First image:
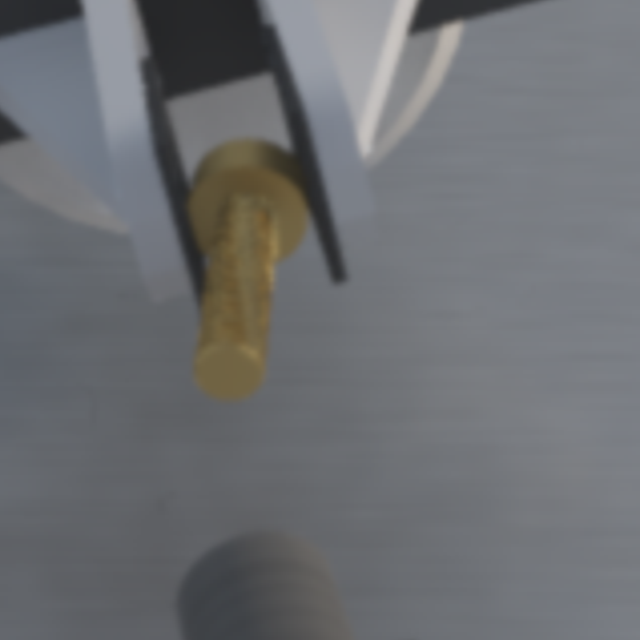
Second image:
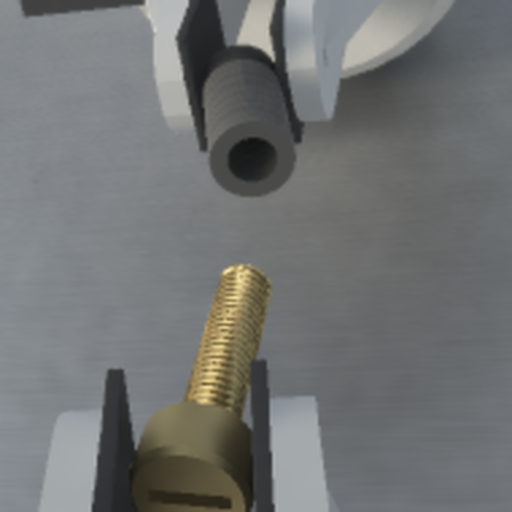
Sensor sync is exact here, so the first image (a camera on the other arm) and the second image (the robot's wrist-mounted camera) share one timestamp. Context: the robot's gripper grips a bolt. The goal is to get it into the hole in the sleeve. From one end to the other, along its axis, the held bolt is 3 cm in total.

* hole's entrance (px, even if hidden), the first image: (255, 595)
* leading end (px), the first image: (228, 374)
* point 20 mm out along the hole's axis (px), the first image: (207, 426)
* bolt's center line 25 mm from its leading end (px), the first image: (247, 212)
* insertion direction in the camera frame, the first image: [0.26, 0.41, -0.87]
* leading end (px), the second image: (246, 285)
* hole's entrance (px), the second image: (252, 159)
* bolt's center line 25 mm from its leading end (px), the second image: (199, 458)
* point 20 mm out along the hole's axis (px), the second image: (266, 250)
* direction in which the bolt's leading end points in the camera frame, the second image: [0.17, -0.40, 0.90]
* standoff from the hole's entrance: 25.8 mm
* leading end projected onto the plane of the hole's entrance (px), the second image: (230, 162)
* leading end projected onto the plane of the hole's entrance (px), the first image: (293, 583)

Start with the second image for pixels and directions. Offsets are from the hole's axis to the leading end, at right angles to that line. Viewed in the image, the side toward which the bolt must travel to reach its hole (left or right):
Right

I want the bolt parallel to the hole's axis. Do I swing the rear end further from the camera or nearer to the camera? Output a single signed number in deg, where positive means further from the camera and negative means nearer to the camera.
-1

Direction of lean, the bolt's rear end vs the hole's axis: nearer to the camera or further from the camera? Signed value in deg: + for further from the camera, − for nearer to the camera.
1

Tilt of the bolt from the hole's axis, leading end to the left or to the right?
right

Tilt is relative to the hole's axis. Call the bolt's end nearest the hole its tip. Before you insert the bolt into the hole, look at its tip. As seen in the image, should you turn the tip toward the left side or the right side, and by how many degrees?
The left side, 14 degrees

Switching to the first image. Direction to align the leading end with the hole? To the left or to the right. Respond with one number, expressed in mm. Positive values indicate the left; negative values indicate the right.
2.8

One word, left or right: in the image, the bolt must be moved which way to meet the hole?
left

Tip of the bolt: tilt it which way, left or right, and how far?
14° to the right

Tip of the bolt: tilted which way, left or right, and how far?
14° to the left
